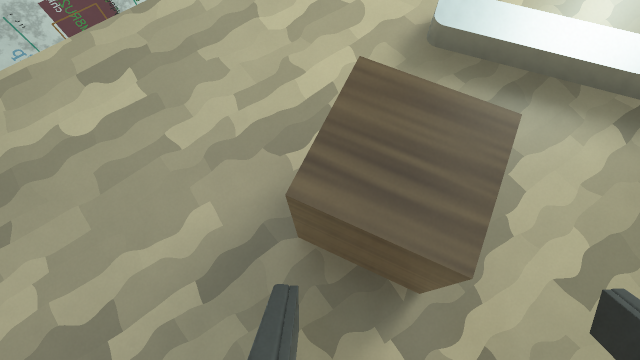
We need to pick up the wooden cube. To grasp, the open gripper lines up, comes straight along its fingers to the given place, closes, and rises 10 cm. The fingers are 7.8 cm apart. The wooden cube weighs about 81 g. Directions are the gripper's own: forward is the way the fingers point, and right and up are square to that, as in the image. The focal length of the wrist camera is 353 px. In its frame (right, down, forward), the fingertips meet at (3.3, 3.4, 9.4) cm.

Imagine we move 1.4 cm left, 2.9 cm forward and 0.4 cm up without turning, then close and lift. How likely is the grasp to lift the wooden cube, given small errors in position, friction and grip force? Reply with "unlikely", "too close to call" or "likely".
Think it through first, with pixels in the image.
Open fingertips: (263, 240) and (493, 242)
Their height above the table: 2.1 cm
Way in: clear.
The fingers overlap it by 3.2 cm from their tips.
They meet a corner or a slope.
That's too steep for friction to hold.
Answer: unlikely
